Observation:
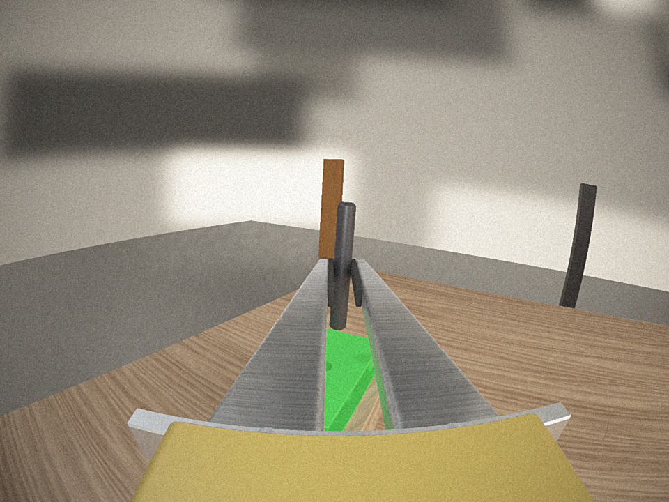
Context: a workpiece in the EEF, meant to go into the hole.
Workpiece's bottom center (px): (337, 328)
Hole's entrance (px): (322, 365)
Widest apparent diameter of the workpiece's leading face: 11 px
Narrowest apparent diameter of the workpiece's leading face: 5 px
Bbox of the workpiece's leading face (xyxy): [331, 325, 343, 330]
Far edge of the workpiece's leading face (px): (337, 325)
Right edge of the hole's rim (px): (332, 366)
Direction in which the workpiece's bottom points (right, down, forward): [-0.07, 0.98, 0.21]
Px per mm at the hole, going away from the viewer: 1.0
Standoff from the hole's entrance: 19 mm
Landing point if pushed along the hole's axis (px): (335, 356)
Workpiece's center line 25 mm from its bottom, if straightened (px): (340, 286)
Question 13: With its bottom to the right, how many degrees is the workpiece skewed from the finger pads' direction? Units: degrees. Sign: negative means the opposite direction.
-3.2
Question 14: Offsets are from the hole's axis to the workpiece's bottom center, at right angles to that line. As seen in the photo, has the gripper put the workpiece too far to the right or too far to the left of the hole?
It has put it too far to the right.
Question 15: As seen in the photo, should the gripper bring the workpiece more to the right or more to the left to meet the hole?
It should bring it more to the left.
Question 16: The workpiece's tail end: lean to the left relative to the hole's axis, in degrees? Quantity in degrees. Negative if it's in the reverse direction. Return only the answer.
-0.7
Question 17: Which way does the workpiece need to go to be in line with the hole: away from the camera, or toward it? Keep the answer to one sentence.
It needs to go toward the camera.
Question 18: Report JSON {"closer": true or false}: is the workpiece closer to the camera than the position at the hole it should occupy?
{"closer": false}
